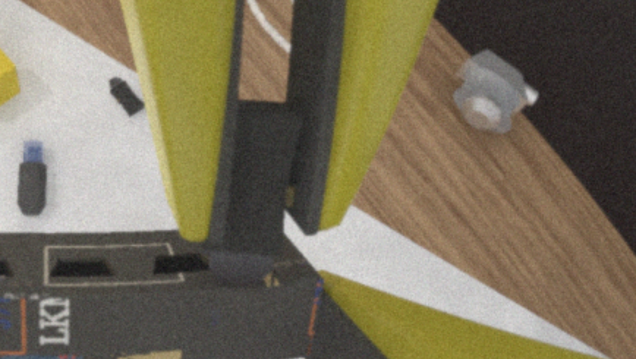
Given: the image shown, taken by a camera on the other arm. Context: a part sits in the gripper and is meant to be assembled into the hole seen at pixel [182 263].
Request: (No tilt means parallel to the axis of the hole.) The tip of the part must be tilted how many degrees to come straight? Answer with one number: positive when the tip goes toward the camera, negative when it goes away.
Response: +4°
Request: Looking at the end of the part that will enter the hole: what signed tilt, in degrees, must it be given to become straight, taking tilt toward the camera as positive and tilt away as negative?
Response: 4°
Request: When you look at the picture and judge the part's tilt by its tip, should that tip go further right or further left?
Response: The tip should go further right.
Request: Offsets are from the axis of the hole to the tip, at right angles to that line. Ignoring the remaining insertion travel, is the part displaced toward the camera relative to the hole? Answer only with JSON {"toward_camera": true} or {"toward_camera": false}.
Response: {"toward_camera": true}
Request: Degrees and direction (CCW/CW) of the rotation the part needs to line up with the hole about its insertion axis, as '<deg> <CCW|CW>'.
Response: 19 CCW
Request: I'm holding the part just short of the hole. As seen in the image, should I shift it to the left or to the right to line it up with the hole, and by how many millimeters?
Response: To the left, 9.2 mm
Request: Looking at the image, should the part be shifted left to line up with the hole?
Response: Yes
